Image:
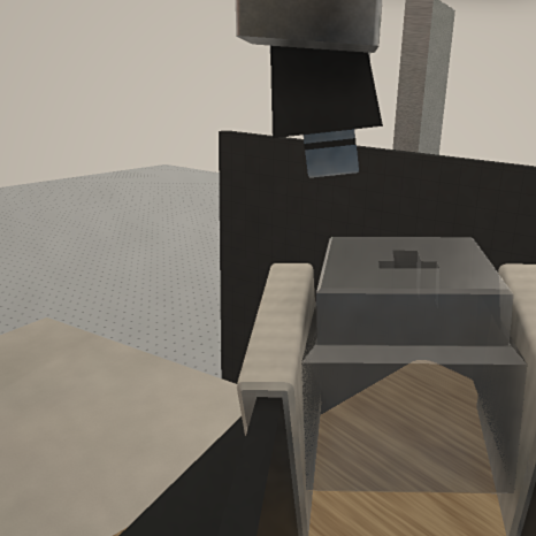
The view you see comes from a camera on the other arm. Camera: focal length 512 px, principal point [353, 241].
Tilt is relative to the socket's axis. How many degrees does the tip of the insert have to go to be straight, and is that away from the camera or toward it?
4°, away from the camera
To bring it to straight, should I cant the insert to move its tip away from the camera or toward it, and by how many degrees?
Tip away from the camera, 4°
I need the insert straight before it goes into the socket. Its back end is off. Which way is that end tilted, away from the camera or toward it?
Away from the camera.
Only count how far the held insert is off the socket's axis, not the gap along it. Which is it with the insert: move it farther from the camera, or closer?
Move it closer to the camera, 5.7 mm.
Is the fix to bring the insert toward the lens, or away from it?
Toward the lens, 5.7 mm.
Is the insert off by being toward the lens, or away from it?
Away from the lens, 5.7 mm.
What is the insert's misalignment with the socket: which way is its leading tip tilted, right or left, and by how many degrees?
Right, 6 degrees
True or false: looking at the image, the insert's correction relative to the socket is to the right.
True
